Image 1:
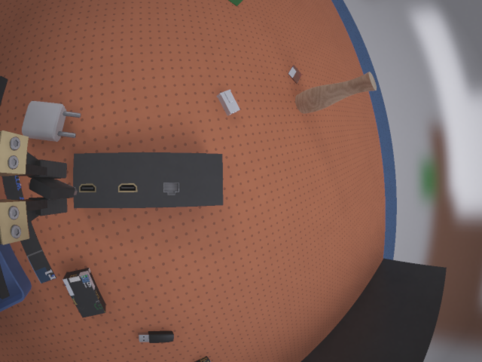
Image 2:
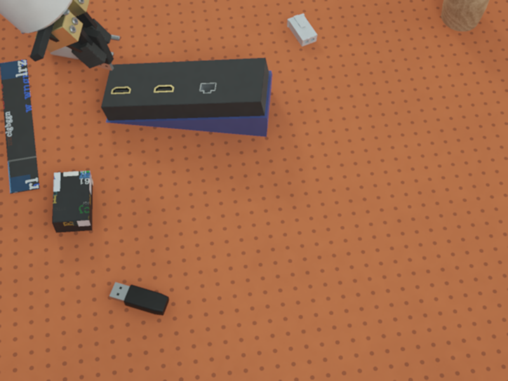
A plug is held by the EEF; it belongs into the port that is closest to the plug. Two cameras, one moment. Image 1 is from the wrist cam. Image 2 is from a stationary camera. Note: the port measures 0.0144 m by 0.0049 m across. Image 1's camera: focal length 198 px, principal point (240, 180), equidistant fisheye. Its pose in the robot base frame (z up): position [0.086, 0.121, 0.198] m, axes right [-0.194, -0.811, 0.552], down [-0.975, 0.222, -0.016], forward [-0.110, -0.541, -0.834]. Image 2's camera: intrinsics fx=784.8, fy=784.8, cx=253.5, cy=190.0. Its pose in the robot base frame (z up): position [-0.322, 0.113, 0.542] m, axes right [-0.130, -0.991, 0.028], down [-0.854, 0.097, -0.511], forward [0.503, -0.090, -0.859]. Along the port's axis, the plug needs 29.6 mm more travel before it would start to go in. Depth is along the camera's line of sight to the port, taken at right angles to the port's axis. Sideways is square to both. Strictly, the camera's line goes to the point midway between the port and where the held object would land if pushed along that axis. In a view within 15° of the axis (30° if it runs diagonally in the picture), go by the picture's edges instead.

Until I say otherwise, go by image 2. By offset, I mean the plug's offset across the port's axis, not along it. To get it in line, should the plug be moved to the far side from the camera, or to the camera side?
To the camera side, 1.8 mm.
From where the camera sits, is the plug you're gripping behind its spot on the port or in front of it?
Behind
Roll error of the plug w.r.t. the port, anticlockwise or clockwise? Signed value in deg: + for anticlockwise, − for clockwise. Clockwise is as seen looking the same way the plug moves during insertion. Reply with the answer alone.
-20
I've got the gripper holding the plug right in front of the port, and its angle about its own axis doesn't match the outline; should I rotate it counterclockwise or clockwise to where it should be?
Rotate it 20° counterclockwise.
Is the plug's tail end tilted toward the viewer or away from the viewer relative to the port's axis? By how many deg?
Away, 1°
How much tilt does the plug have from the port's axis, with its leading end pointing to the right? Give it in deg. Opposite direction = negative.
-1
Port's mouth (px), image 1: (87, 188)
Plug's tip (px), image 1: (69, 188)
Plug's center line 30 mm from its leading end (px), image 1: (48, 188)
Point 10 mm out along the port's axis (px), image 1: (82, 188)
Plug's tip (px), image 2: (106, 66)
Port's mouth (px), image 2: (121, 90)
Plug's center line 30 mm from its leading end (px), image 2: (94, 40)
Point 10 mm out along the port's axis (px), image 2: (117, 82)
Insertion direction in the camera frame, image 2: [0.17, 0.52, 0.84]
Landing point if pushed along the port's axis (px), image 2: (118, 90)
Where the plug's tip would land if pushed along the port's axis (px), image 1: (84, 187)
